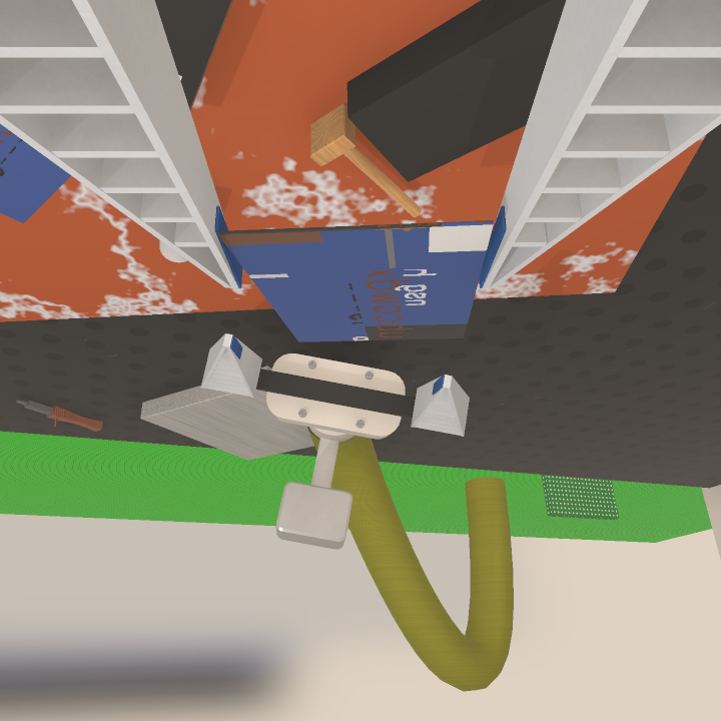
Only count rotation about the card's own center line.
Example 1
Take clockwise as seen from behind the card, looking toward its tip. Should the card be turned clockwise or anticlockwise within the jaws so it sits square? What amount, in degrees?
0 deg
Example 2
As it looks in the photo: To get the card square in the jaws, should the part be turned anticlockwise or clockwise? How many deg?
0 deg
